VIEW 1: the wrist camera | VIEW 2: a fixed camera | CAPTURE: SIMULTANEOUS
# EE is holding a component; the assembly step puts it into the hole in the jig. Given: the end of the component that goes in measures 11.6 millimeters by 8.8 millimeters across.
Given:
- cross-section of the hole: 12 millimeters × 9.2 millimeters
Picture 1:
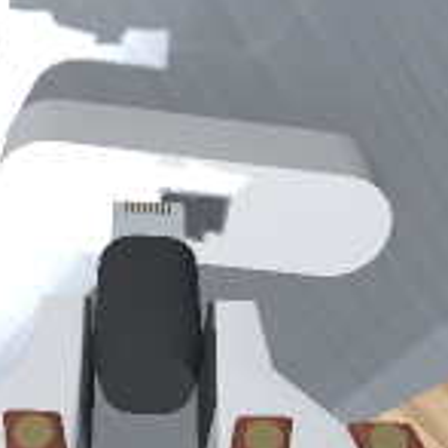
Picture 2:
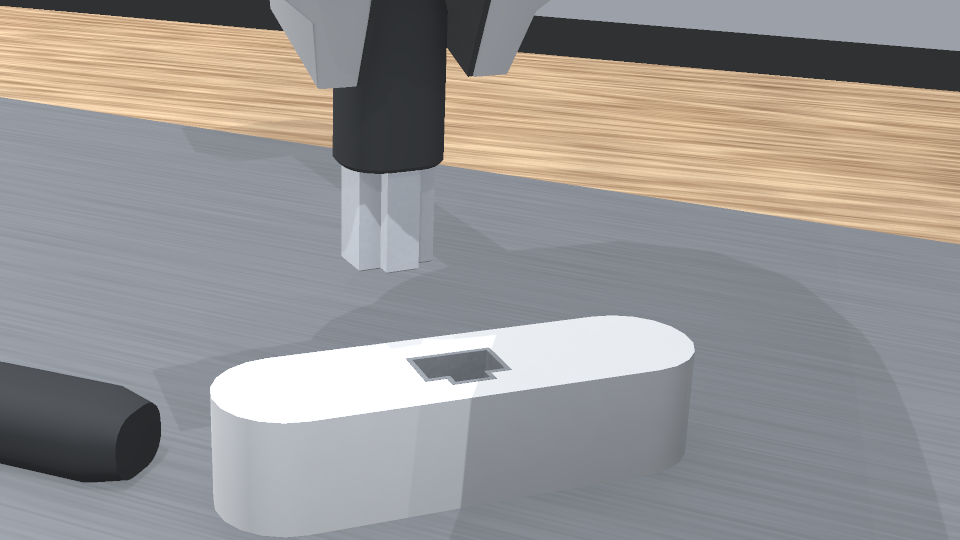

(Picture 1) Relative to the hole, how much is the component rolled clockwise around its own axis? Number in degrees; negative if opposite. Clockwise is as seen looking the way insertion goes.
-5
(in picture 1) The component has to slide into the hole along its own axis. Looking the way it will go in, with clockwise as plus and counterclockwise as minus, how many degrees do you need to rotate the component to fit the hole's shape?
+5°
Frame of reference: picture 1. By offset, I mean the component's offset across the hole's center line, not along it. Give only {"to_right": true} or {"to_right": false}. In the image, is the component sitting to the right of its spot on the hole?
{"to_right": false}
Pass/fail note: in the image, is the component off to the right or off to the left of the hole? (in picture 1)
Off to the left
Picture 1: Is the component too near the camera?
Yes
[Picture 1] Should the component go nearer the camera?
No
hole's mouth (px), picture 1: (192, 211)
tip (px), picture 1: (147, 218)
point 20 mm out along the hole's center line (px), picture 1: (196, 272)
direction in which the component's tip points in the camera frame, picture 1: [-0.03, -0.67, 0.74]
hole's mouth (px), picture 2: (458, 364)
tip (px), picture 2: (386, 259)
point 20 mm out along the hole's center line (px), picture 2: (462, 236)
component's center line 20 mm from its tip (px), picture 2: (388, 126)
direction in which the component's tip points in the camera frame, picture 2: [-0.04, 0.94, 0.35]
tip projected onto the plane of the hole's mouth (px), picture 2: (385, 355)
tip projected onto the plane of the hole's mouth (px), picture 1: (147, 174)
